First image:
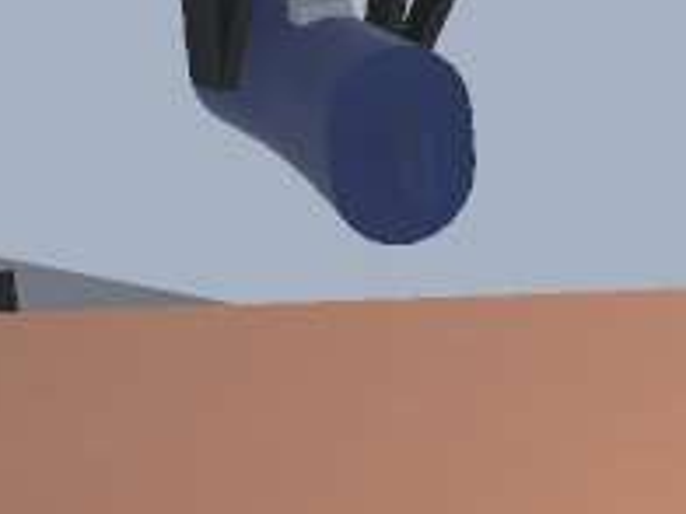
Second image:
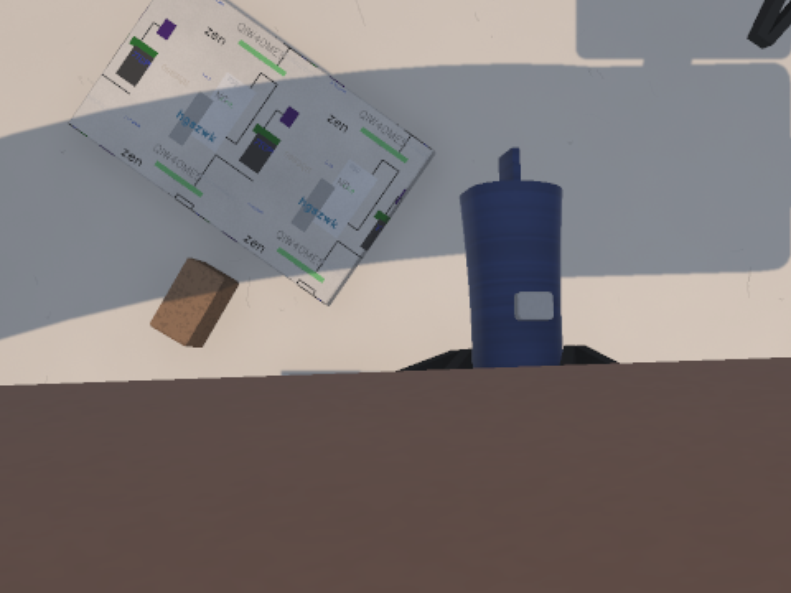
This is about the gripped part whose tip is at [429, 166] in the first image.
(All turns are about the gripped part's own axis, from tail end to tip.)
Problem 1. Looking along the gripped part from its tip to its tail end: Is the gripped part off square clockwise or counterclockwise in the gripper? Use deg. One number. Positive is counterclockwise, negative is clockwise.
23
